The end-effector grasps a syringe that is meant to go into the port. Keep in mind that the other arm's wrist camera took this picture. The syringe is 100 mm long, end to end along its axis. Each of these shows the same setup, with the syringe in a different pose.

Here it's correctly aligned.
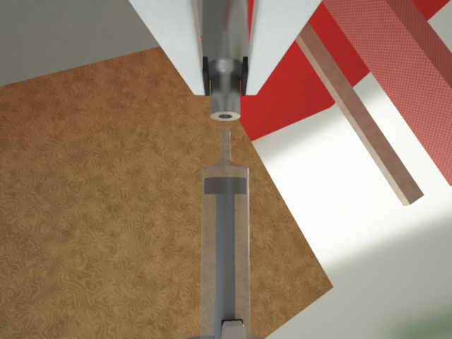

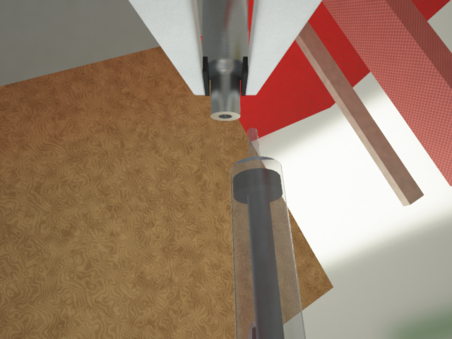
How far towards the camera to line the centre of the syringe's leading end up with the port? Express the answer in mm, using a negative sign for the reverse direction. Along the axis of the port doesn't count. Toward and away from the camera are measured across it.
-4.4

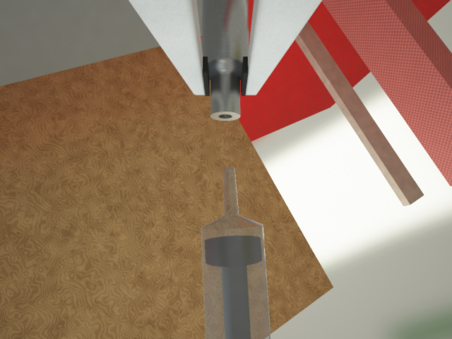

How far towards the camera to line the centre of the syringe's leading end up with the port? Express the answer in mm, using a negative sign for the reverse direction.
-24.9

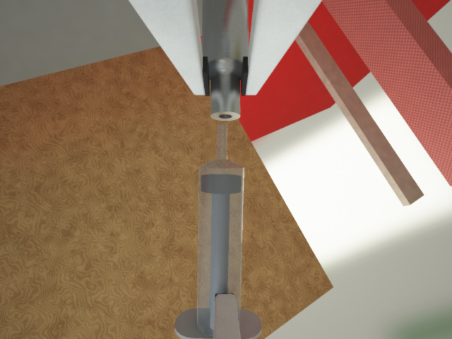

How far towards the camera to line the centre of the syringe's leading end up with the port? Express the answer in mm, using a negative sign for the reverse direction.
-0.2

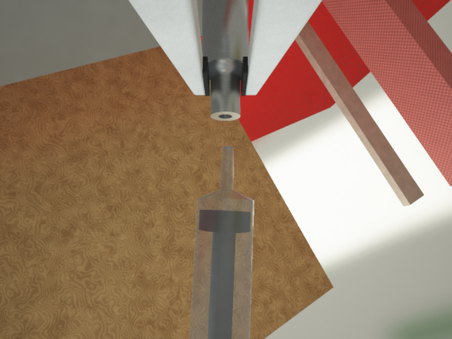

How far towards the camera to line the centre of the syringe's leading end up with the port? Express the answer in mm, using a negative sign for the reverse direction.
-18.0
